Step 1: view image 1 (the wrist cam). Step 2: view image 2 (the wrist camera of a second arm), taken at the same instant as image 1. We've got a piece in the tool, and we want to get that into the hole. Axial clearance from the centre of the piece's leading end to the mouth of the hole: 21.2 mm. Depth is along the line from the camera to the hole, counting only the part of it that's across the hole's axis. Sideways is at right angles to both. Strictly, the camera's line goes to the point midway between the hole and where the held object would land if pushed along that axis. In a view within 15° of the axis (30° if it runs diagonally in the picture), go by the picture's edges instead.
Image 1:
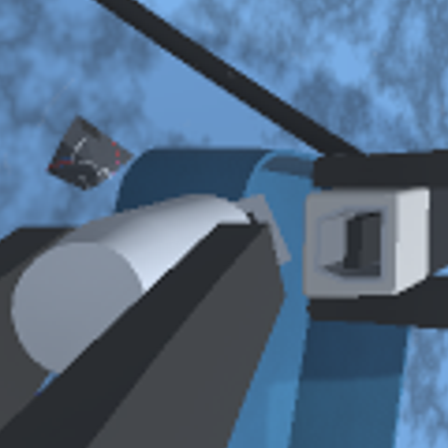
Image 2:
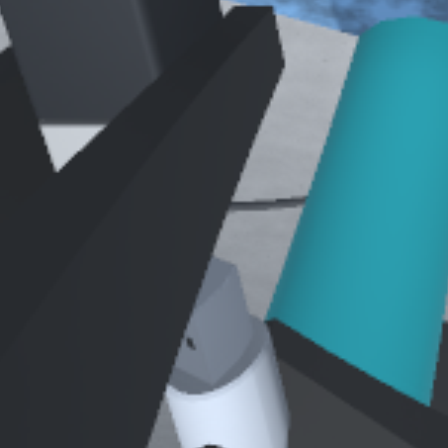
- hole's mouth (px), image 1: (350, 244)
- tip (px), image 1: (246, 240)
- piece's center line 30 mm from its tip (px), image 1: (103, 298)
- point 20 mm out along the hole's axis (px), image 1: (286, 265)
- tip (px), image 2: (196, 279)
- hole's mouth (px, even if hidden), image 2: (167, 176)
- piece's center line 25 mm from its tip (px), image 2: (235, 422)
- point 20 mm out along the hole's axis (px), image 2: (202, 302)
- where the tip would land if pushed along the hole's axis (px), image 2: (160, 149)
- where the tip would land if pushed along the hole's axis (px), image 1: (321, 221)
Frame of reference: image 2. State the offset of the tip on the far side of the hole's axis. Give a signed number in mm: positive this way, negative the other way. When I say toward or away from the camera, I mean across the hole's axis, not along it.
5
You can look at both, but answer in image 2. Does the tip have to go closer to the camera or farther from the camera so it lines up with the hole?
closer
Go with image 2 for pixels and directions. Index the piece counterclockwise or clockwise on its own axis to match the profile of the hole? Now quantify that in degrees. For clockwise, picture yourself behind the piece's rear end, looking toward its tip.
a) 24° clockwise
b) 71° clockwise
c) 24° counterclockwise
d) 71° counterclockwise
a
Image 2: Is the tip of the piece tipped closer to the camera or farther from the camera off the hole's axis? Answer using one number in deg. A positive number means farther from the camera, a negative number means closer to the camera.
5
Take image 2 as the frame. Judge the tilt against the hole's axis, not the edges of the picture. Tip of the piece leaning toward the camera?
No
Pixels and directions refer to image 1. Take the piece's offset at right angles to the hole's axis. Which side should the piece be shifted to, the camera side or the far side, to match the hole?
The camera side, 3 mm.
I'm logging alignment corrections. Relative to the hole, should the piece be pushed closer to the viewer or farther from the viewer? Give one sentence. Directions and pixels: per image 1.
It should be pushed closer to the viewer.
